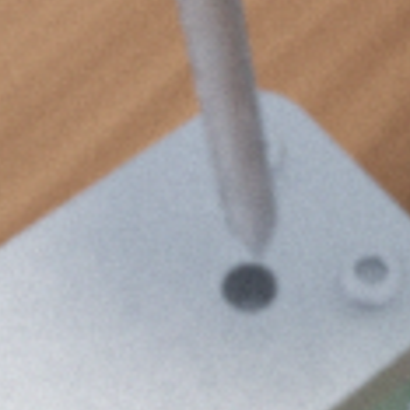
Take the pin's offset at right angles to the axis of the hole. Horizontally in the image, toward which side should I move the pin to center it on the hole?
The left.
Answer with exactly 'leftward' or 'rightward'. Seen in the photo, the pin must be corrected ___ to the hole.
leftward
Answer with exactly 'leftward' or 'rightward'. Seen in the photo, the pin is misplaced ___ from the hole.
rightward
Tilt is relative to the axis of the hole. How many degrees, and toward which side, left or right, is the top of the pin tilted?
4 degrees, left
